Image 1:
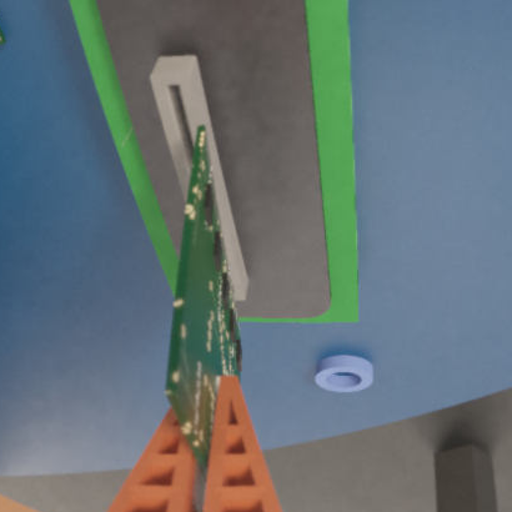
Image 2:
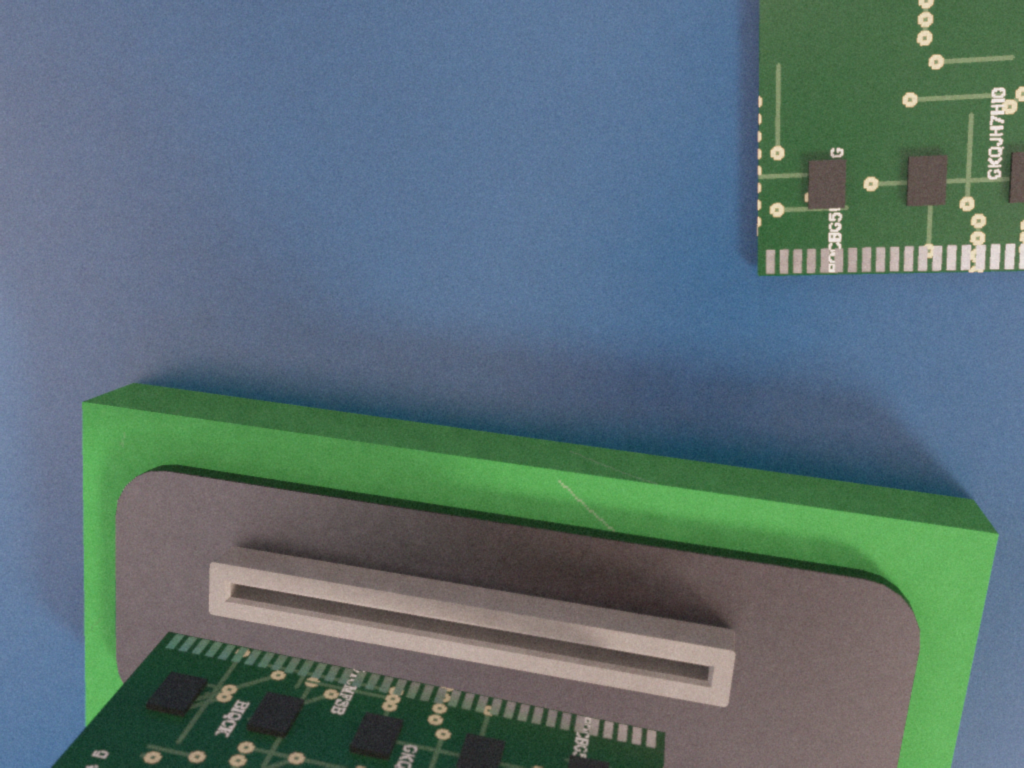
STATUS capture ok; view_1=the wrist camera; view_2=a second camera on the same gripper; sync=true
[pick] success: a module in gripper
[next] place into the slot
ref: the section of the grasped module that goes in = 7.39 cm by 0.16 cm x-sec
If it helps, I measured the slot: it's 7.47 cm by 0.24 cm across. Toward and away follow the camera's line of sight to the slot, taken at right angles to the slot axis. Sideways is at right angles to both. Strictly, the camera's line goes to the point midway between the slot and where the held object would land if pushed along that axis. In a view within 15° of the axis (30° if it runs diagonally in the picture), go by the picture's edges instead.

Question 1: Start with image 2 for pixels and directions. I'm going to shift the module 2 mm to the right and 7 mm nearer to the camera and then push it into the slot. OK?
Not yet. Swing the module's rear end 5.1° to the left and 5.0° nearer to the camera, pivoting on its leading end. Twist it 3.0° anticlockwise, as seen from its rear end. Then make that move, and slide it straight in.
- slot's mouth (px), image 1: [204, 208]
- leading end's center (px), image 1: [221, 246]
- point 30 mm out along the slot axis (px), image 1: [181, 306]
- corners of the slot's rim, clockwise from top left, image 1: [167, 90], [178, 89], [232, 292], [225, 292]
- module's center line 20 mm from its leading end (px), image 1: [218, 311]
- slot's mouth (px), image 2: [458, 631]
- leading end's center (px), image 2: [409, 684]
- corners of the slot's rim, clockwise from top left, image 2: [233, 585], [703, 667], [701, 682], [233, 599]
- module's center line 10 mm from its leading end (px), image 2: [390, 728]
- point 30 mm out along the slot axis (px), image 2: [397, 738]
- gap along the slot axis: 9 mm
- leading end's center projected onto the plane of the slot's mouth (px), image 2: [426, 656]
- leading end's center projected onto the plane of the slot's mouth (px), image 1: [226, 220]
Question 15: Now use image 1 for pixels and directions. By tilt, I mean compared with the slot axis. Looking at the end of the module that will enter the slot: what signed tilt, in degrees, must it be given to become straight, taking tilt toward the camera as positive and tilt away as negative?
4.6°
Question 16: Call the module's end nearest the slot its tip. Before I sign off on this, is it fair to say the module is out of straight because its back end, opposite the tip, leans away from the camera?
No
